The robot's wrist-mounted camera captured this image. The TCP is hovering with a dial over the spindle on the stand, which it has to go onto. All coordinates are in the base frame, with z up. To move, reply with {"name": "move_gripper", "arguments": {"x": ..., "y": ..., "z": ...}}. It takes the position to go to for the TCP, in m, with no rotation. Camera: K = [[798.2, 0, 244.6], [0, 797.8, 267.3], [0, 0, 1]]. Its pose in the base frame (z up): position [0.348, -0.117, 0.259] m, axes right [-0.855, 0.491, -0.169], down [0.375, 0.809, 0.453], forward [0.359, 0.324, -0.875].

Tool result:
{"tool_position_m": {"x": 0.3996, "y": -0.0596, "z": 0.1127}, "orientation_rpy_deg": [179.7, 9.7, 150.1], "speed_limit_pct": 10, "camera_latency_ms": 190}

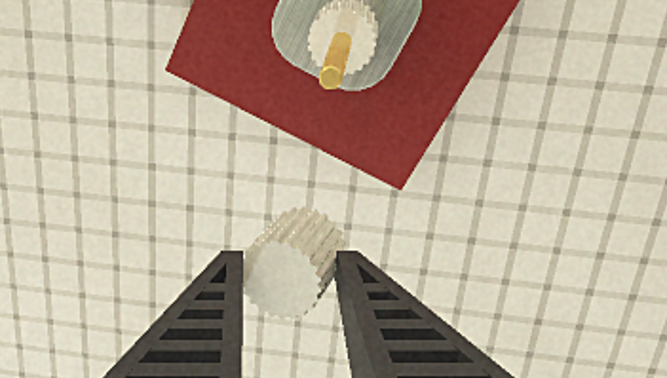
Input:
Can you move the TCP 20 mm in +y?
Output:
{"name": "move_gripper", "arguments": {"x": 0.3996, "y": -0.0396, "z": 0.1127}}
